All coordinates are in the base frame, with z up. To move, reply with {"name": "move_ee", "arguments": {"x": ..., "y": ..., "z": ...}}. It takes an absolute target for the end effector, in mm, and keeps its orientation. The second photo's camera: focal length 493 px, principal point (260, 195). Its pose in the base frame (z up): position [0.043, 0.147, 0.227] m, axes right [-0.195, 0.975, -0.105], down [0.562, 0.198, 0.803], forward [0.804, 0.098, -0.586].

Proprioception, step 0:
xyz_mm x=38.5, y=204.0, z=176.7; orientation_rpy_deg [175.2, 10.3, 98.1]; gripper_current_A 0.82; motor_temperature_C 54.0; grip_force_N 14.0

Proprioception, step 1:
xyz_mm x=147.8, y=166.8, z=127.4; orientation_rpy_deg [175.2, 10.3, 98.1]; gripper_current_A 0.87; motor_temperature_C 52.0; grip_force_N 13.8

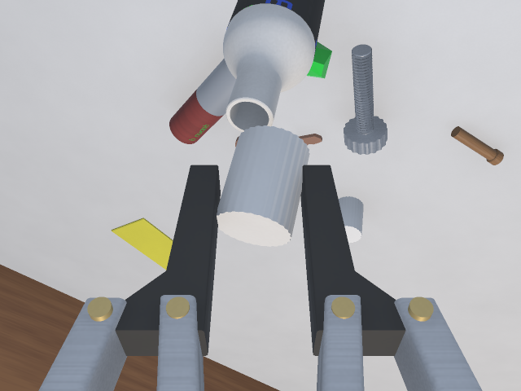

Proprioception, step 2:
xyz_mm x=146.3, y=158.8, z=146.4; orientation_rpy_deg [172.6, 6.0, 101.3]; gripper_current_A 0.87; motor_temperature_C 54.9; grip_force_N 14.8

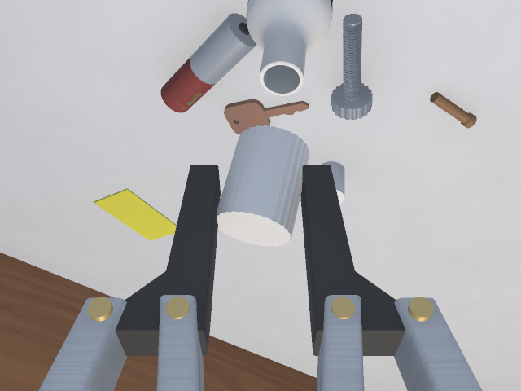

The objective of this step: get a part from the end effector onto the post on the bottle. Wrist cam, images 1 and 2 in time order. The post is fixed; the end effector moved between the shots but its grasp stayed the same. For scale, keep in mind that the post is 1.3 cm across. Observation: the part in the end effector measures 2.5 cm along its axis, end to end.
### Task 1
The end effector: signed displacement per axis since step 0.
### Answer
x=107.8, y=-45.2, z=-30.3
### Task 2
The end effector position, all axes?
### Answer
x=146.3, y=158.8, z=146.4
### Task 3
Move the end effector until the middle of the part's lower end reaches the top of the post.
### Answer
{"name": "move_ee", "arguments": {"x": 140.7, "y": 157.9, "z": 125.1}}
